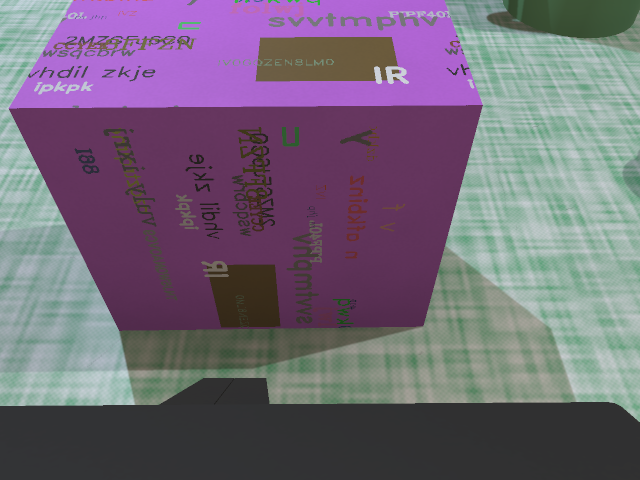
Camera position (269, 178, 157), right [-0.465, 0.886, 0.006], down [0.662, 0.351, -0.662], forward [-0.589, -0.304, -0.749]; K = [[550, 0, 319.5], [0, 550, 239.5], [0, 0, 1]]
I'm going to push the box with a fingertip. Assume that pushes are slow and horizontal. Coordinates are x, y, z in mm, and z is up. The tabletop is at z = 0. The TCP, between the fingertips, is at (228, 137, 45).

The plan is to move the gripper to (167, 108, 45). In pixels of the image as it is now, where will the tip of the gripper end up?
(269, 181)

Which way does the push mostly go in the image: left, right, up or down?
up

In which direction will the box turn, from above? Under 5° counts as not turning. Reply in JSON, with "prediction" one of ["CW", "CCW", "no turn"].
{"prediction": "no turn"}

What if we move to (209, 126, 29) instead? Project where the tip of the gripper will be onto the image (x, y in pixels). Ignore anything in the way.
(249, 341)

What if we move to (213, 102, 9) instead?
(180, 355)

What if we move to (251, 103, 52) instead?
(31, 392)
